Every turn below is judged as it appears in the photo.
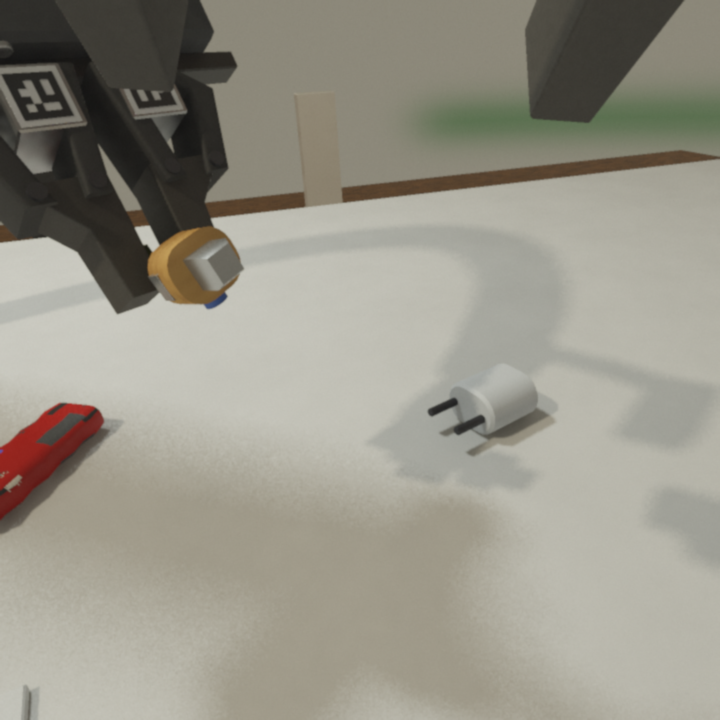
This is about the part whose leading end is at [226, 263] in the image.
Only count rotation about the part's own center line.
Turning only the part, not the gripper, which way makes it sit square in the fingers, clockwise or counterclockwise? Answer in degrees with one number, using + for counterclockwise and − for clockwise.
-17
